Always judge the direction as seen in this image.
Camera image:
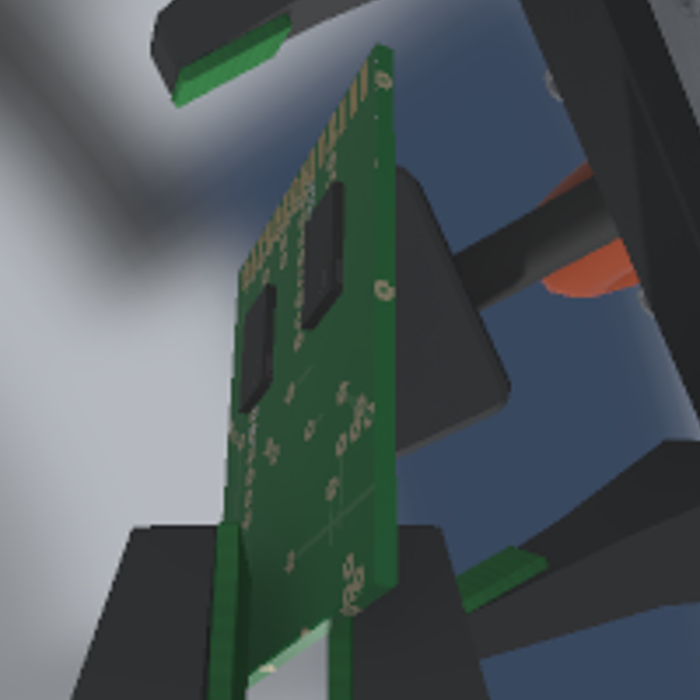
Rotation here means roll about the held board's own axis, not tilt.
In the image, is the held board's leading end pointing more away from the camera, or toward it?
away
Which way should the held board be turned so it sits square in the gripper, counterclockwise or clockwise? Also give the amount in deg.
counterclockwise, 26.3 deg
